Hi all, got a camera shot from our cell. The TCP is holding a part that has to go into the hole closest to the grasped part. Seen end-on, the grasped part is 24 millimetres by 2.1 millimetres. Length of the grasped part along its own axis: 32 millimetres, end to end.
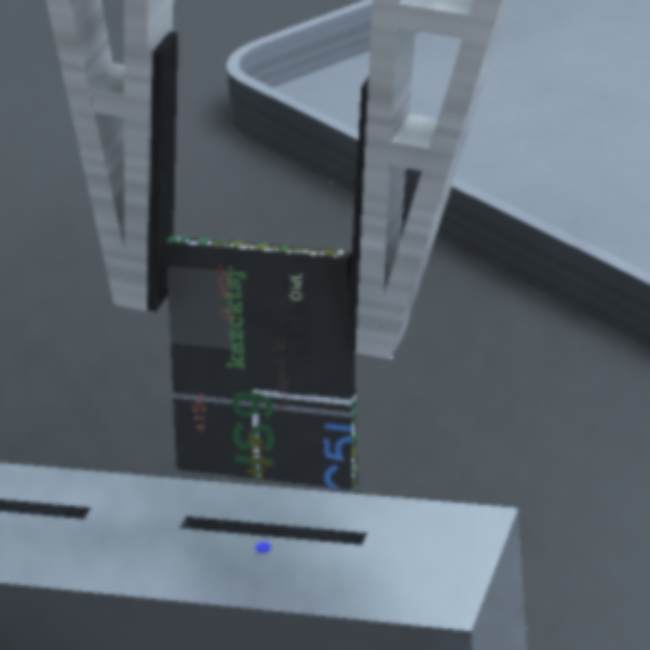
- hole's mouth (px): [272, 530]
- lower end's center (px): [266, 477]
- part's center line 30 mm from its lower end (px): [258, 260]
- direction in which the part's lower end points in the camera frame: [0.04, 0.95, 0.32]
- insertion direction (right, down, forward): [0.10, 0.90, 0.42]
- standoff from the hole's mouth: 8 mm
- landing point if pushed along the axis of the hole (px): [271, 526]

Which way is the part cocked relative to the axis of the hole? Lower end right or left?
left

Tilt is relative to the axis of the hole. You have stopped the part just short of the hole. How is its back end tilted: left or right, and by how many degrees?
Right, 4°

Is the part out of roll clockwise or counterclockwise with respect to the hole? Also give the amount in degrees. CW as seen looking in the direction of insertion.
clockwise, 1°

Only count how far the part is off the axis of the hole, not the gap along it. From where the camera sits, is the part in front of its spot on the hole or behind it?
behind

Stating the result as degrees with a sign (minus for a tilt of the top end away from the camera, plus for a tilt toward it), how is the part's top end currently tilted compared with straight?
-6°

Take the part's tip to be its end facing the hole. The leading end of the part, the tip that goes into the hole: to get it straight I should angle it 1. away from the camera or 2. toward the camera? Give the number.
1
